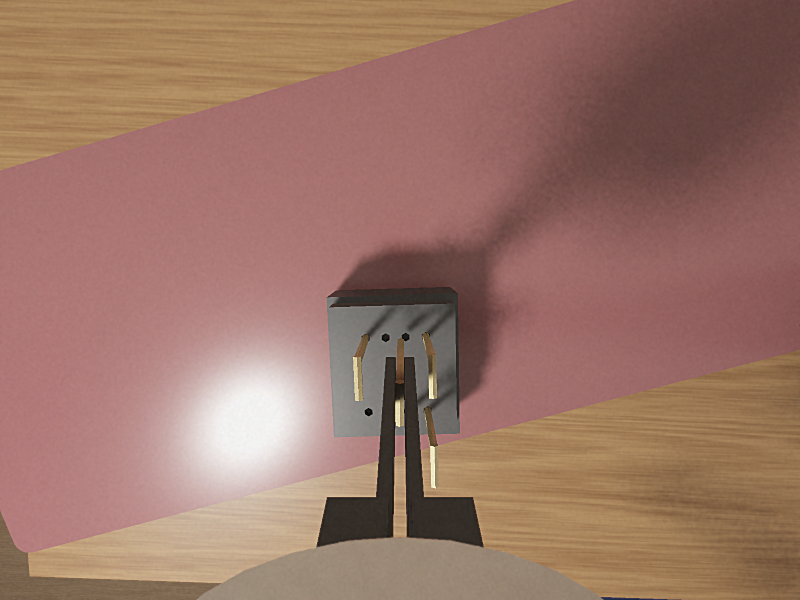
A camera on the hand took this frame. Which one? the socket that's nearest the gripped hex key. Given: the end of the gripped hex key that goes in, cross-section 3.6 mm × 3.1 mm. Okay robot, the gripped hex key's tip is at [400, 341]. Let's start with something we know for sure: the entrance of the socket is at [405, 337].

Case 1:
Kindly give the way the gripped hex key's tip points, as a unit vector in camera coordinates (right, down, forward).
[0.01, -0.27, 0.96]
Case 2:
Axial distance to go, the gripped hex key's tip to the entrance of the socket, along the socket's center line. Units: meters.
Unclear when looking along the axis: roughly 0.000 to 0.021 m. A side view would help.
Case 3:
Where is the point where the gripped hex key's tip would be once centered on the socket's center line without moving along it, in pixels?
[406, 340]
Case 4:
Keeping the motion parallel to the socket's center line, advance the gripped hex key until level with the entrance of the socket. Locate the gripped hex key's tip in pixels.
[400, 337]
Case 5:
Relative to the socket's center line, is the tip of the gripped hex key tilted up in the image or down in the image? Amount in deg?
Up, 9 deg
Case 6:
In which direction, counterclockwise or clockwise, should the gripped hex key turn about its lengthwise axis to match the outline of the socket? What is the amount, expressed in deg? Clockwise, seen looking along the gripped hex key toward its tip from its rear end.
Hard to tell from this view: somewhere between 12 deg clockwise and 21 deg counterclockwise. A closer look or another angle would help.
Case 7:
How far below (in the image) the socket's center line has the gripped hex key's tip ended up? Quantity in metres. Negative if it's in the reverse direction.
0.000
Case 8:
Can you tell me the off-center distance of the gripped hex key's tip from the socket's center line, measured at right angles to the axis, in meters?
0.002 m
